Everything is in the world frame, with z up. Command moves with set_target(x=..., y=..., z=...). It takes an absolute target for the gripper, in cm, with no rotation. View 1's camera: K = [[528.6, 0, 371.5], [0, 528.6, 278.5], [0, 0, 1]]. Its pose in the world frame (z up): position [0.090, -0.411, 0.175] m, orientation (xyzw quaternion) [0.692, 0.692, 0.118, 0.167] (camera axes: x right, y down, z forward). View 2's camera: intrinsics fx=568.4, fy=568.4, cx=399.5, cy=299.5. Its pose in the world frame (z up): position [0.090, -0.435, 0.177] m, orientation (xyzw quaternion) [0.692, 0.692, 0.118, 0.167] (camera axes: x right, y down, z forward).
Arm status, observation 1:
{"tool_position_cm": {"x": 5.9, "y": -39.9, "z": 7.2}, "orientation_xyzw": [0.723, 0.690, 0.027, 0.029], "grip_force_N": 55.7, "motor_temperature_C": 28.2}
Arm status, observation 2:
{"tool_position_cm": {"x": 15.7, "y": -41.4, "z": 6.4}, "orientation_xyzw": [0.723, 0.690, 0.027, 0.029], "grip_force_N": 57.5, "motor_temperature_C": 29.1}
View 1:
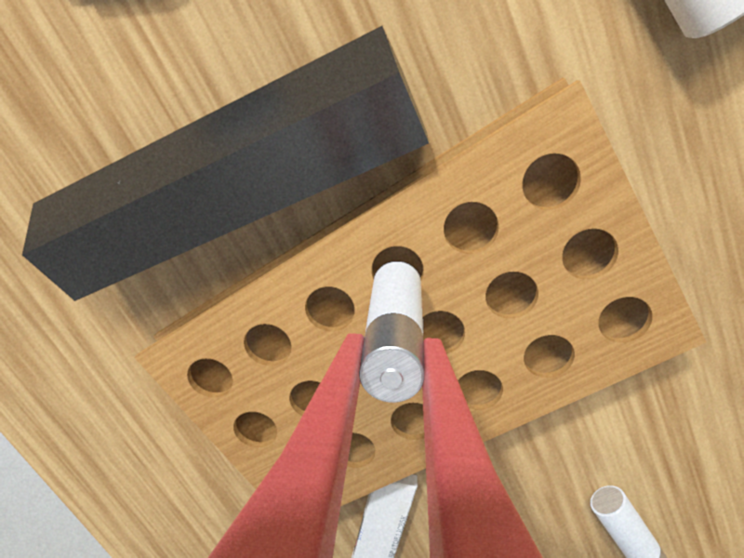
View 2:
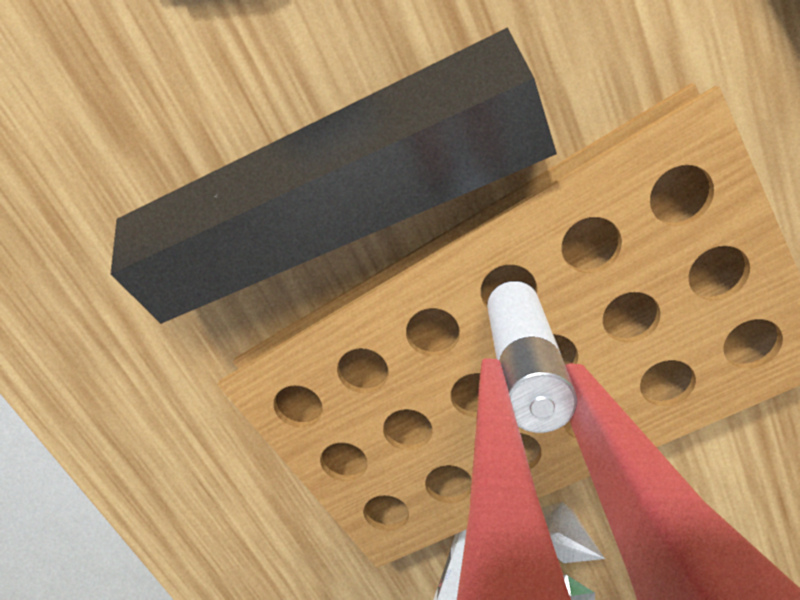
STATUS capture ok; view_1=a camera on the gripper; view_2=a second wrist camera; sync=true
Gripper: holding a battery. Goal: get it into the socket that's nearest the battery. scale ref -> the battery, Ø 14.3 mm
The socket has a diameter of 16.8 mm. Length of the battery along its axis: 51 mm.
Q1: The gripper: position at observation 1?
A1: {"x": 5.9, "y": -39.9, "z": 7.2}
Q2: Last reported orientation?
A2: [0.723, 0.690, 0.027, 0.029]
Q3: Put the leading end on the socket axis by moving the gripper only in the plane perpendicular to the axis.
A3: set_target(x=15.7, y=-41.4, z=6.4)
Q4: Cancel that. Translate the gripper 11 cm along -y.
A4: set_target(x=15.7, y=-52.4, z=6.4)
